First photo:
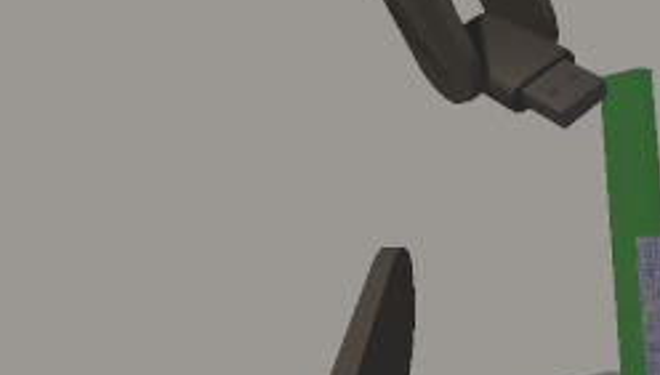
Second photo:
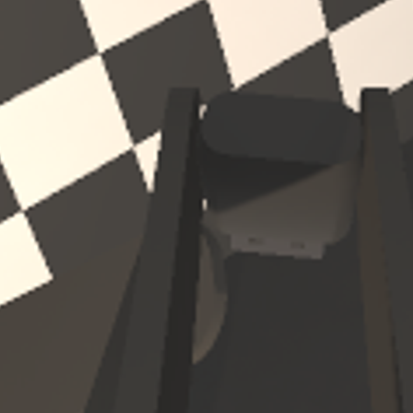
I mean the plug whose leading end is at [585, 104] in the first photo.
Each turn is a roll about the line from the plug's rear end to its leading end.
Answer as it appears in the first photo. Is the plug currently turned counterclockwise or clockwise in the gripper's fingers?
Counterclockwise
